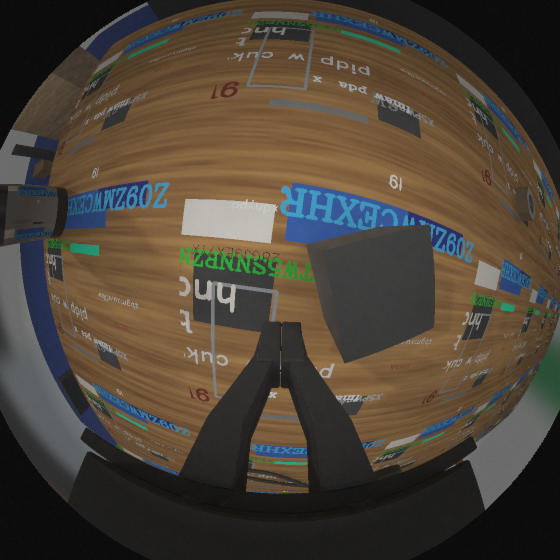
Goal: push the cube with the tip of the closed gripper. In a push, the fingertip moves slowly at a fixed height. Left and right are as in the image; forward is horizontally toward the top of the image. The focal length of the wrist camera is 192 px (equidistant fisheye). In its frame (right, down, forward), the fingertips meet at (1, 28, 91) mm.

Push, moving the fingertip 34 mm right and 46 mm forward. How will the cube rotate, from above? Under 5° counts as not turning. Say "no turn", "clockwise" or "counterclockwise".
clockwise
